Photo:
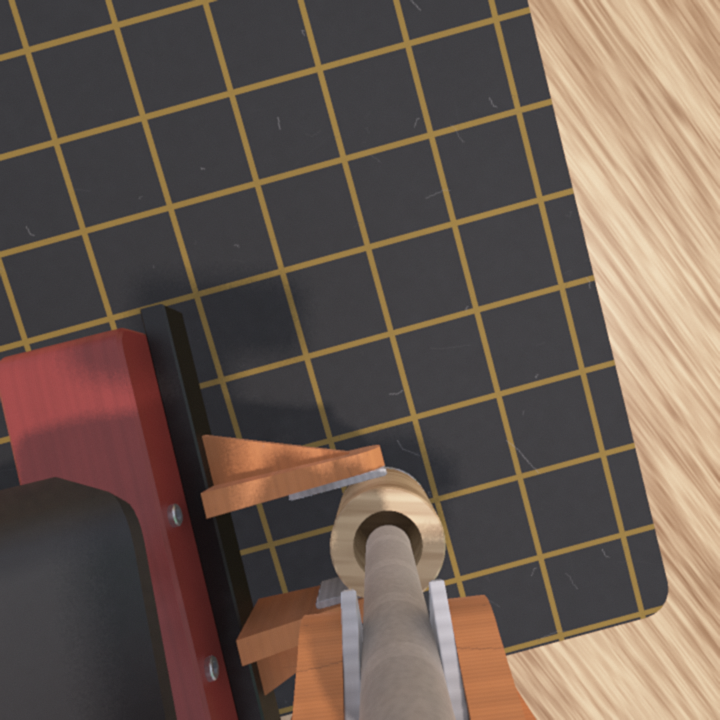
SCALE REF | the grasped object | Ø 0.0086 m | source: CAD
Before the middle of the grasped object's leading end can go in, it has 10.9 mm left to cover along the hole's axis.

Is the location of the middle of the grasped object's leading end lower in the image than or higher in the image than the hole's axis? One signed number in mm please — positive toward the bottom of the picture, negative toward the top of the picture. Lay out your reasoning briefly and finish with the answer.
Tip at [388, 548], hole at [387, 545]
Gap along the axis ≈ 10.9 mm
Pushed straight in, it lands at [386, 534]
Its miss has a component of 11.5 px toward the top of the picture
Scale that way ≈ 4.79 px/mm
Offset = 11.5 / 4.79 = 2.4 mm
=> -2.4
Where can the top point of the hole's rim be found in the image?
[387, 510]
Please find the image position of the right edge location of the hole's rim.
[422, 545]
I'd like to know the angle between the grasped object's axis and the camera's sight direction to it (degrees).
15
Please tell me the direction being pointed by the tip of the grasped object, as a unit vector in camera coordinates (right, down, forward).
[-0.01, 0.05, 1.00]
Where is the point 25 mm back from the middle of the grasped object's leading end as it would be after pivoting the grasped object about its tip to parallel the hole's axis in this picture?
[393, 593]
